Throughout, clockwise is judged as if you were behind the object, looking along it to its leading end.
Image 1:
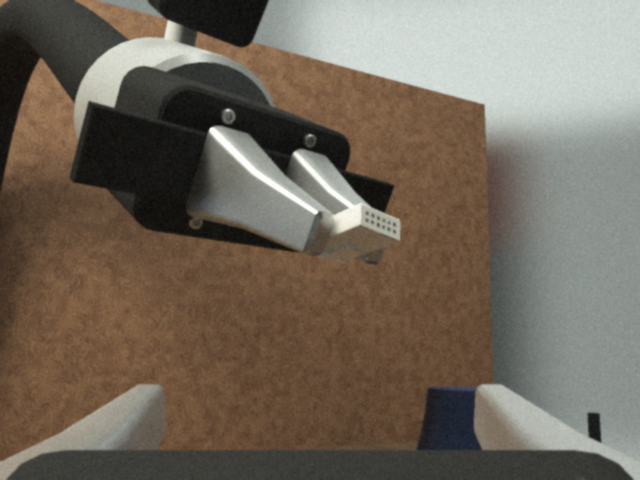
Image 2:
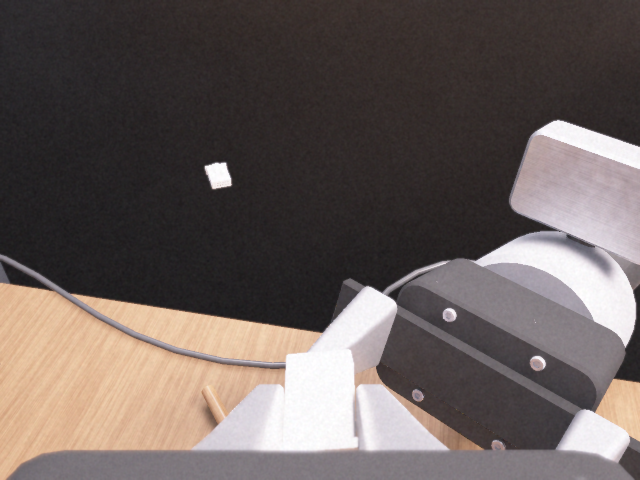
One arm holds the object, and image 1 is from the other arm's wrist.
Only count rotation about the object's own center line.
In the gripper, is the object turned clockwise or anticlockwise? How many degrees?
9° anticlockwise
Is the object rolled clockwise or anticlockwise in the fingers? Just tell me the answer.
Anticlockwise
